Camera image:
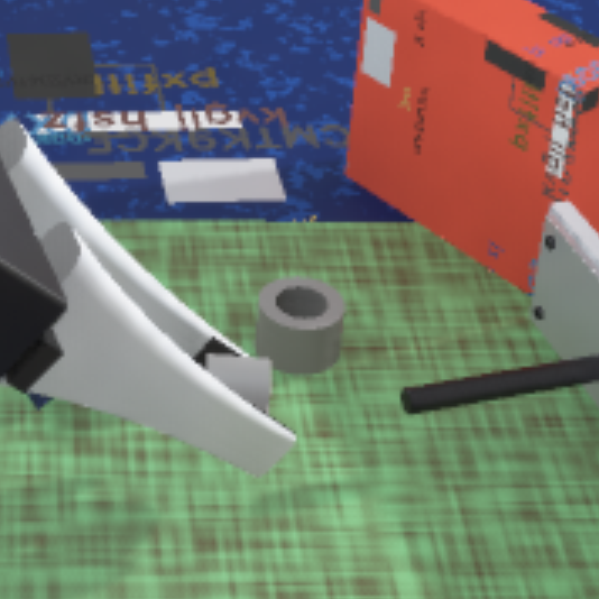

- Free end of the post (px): [405, 401]
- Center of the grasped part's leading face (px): [266, 407]
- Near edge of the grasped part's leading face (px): [269, 403]
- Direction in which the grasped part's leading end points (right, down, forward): [1.00, 0.08, -0.04]
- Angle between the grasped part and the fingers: 46°
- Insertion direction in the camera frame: [0.96, -0.10, 0.27]

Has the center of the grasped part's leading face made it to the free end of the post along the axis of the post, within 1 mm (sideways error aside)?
No
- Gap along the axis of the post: 38.6 mm
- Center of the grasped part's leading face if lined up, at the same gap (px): [264, 426]
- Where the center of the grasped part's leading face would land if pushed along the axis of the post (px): [408, 382]

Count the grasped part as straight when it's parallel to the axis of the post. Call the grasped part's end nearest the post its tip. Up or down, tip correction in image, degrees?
Up 14°

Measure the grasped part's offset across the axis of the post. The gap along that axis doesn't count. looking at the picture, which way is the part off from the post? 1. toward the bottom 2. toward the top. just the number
2

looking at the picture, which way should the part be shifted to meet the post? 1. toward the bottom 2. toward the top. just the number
1

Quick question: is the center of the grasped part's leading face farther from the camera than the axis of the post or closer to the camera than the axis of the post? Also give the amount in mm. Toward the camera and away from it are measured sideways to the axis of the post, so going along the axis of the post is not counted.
Hard to tell from this view: probably between 11.0 mm closer and 0.0 mm. I'd look again from closer, or from another side.

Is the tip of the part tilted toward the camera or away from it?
toward
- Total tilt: 21°
